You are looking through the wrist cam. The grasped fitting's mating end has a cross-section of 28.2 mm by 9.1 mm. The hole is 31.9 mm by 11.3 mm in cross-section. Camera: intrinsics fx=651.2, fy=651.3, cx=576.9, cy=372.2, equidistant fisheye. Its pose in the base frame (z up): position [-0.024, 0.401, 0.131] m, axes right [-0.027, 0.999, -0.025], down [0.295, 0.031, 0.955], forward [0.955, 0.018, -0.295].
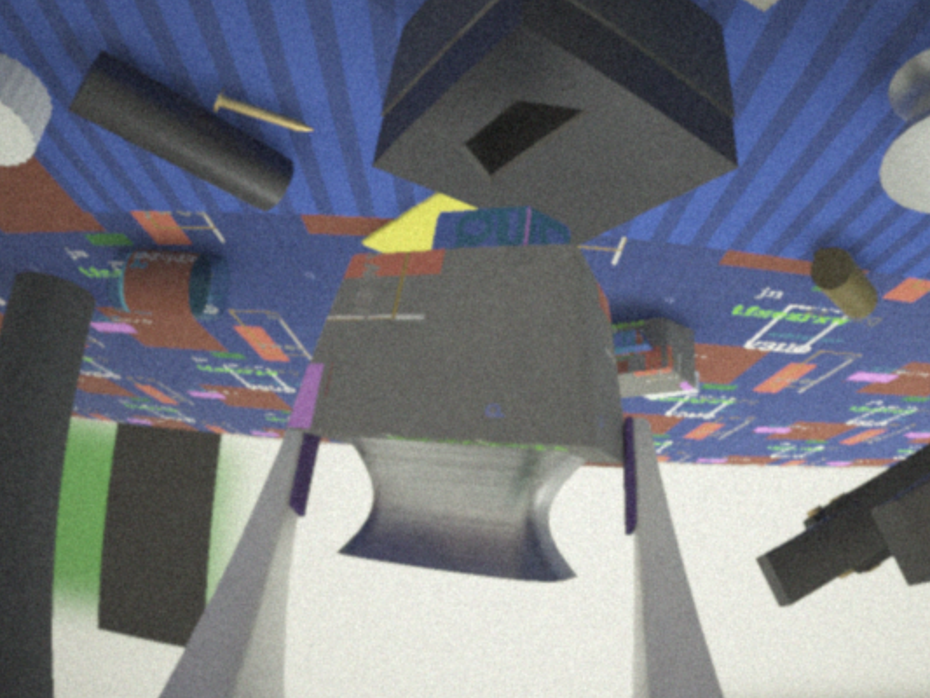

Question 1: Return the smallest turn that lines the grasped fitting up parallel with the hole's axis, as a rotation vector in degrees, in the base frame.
[-3, -5, 0]
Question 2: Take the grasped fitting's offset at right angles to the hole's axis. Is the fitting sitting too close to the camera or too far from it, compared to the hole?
Too close
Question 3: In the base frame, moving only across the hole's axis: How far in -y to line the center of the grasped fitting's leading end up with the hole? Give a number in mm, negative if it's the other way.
-1.9
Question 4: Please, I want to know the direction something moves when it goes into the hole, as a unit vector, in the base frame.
[0.00, 0.00, -1.00]
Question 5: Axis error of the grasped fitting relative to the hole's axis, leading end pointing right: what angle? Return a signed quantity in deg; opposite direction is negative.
2
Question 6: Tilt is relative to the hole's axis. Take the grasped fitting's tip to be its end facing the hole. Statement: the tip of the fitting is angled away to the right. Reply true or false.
true
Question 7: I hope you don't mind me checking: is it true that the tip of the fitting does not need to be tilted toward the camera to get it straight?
Yes
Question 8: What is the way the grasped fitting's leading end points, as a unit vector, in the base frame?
[-0.08, 0.05, -1.00]
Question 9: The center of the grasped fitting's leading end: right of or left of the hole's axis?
left
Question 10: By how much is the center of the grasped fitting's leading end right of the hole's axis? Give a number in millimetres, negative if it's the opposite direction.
-2.4
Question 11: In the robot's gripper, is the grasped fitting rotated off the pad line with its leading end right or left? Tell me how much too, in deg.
2° right
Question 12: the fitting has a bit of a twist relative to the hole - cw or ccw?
cw
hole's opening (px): (512, 137)
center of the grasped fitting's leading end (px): (491, 218)
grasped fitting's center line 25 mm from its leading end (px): (475, 349)
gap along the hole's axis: 22.1 mm
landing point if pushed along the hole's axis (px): (501, 126)
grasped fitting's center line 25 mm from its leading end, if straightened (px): (480, 346)
